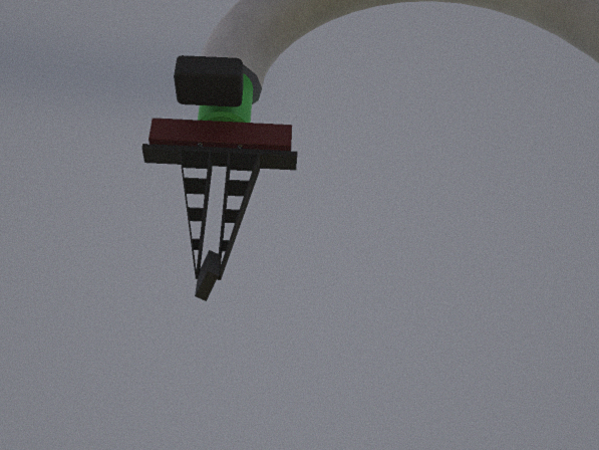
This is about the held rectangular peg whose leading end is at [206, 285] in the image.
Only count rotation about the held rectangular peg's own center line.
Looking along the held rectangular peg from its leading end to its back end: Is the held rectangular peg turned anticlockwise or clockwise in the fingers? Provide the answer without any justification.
Clockwise

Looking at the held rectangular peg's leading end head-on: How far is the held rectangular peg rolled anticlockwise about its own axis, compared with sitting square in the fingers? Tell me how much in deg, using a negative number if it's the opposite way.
-23

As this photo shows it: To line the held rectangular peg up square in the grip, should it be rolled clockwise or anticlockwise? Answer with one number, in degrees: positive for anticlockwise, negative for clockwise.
23

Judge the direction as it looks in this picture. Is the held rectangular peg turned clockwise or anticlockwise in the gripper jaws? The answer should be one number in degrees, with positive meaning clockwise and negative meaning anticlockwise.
23
